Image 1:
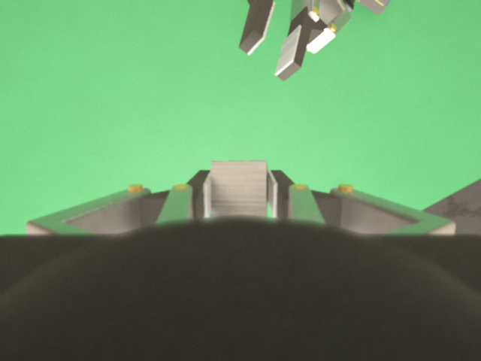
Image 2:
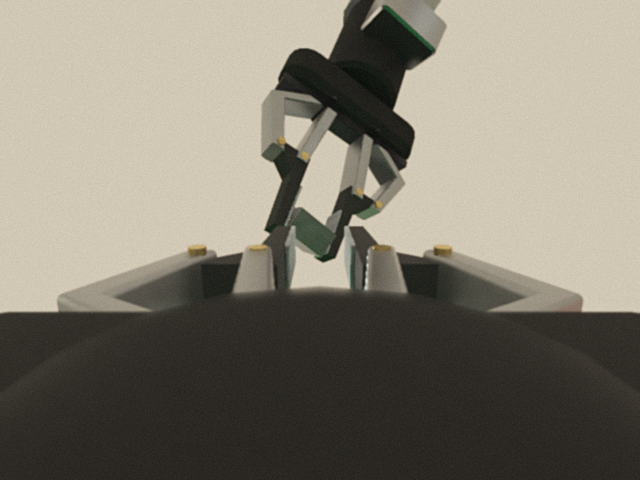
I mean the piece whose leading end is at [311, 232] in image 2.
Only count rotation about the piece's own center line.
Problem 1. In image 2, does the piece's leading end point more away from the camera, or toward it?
toward

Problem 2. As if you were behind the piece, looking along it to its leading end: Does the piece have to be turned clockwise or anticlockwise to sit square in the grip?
clockwise
